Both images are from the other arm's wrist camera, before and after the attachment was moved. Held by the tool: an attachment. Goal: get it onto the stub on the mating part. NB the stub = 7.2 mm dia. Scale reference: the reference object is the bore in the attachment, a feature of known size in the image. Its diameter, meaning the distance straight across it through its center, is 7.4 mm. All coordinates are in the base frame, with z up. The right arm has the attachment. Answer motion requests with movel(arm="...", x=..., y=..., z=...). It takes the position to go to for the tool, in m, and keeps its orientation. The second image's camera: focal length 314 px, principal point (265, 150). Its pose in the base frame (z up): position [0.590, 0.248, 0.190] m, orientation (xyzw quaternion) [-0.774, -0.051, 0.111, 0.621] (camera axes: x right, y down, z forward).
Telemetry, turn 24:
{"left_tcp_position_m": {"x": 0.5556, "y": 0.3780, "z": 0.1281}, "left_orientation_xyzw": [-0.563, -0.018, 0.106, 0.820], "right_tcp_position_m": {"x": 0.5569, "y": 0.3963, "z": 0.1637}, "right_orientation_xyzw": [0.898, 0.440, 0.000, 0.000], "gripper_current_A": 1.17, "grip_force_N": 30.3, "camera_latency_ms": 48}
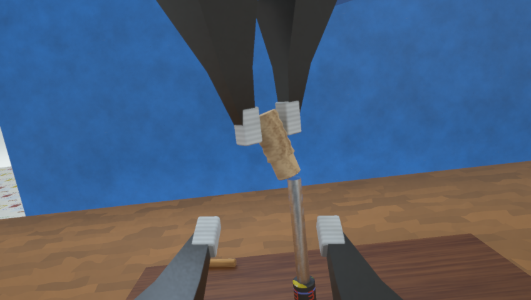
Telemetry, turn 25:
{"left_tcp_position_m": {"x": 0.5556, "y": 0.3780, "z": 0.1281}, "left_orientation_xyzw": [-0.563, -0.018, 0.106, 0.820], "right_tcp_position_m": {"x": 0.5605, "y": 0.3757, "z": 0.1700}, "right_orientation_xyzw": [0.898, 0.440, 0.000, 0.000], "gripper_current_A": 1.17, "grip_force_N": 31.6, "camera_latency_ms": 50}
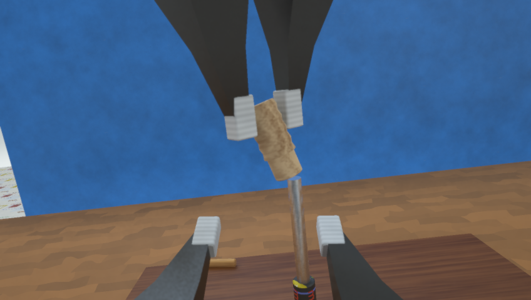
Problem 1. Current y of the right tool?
0.3757 m
